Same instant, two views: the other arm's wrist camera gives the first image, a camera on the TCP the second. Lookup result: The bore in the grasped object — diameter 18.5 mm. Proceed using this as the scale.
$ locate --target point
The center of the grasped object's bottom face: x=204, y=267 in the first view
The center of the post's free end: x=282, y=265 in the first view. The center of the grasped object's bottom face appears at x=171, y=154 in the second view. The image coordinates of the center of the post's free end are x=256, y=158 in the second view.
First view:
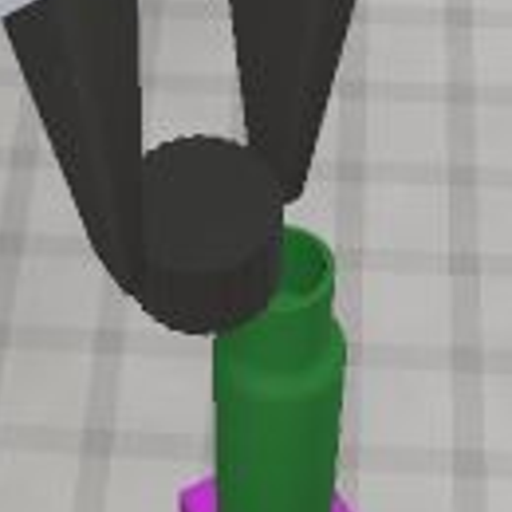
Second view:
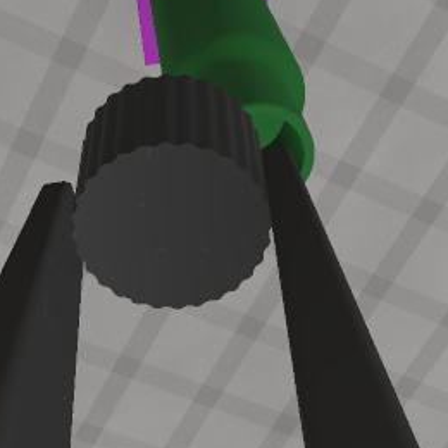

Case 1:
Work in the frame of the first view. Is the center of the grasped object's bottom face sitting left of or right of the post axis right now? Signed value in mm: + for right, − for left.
-12
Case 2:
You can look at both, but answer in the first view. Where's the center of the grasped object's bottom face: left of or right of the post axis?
Left
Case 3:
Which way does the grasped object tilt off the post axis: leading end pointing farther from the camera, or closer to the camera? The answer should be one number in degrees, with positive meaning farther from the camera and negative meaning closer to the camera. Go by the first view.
+6
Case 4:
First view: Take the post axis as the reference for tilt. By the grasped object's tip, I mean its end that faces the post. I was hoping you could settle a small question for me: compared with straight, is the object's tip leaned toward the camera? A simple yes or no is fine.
No
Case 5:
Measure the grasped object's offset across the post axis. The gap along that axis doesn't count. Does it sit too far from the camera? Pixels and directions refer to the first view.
No.
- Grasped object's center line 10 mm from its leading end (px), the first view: x=201, y=233
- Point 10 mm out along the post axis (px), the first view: x=283, y=226
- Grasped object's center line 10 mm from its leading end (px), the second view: x=171, y=193
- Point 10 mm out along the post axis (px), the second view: x=266, y=190
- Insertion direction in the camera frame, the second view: [-0.07, -0.45, 0.89]
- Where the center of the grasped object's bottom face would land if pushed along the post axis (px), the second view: x=170, y=145
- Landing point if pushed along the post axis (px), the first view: x=204, y=278
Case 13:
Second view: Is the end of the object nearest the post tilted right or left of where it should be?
right
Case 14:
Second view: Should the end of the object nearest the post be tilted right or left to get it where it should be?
left
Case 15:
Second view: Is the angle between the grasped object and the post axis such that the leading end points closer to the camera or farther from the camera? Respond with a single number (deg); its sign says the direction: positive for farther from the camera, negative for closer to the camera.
-4
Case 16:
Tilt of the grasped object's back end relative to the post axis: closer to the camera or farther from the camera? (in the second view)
Farther
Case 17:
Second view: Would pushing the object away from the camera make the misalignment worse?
No
